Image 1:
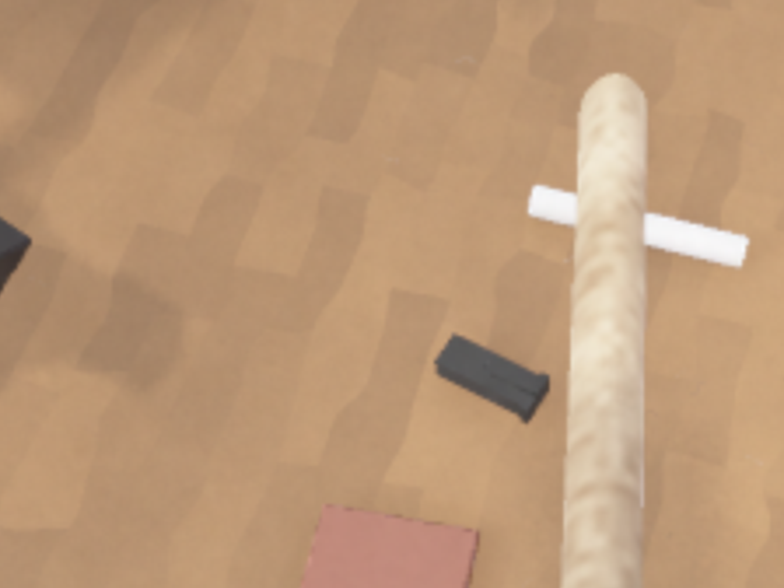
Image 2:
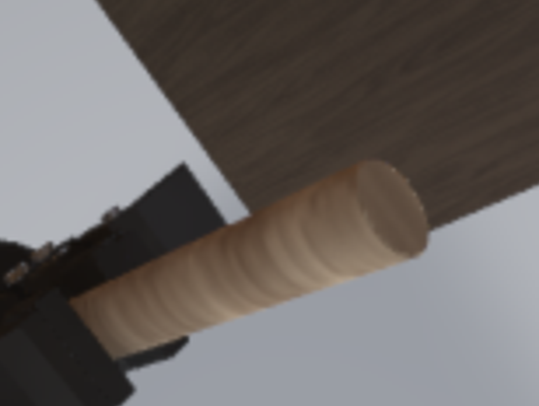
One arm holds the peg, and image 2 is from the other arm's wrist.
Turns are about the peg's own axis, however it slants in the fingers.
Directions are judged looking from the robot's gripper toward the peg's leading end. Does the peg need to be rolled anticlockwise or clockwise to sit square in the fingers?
Anticlockwise
